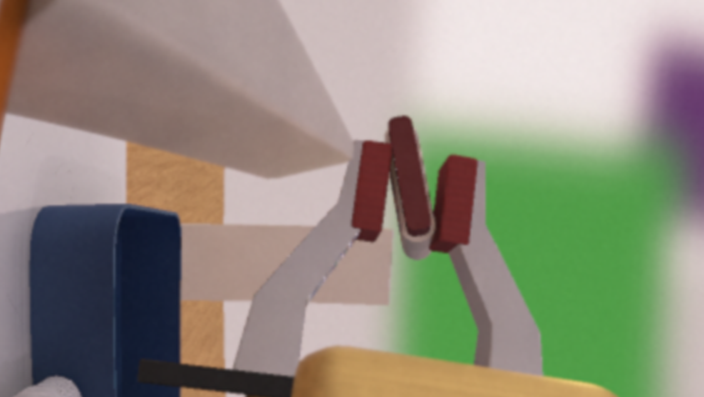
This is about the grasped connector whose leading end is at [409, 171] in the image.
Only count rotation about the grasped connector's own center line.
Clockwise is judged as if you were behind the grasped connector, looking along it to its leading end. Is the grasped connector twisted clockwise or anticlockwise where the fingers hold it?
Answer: Clockwise
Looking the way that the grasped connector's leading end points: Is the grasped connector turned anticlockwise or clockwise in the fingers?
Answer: Clockwise
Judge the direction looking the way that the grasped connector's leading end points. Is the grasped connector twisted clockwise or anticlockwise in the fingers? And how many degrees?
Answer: Clockwise, 17°
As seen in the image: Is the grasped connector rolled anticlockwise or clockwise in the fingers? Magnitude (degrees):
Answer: Anticlockwise, 17°
